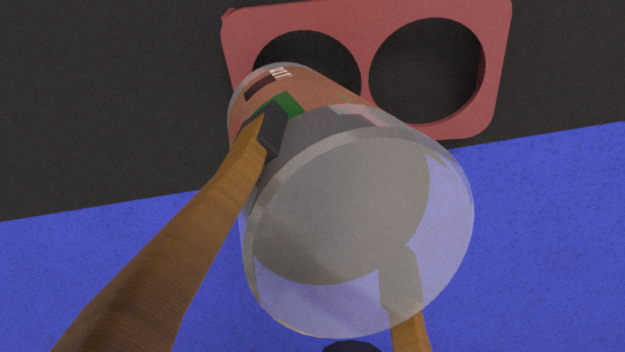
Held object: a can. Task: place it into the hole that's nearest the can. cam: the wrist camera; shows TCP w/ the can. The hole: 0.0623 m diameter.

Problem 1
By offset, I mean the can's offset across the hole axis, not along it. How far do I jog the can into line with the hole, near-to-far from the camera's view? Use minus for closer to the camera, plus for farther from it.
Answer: -13.5 mm
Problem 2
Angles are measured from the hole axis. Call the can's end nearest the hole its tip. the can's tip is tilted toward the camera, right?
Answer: no
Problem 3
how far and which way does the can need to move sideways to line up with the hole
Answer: 7.8 mm right
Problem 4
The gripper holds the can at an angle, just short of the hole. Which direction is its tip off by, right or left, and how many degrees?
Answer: Left, 13 degrees
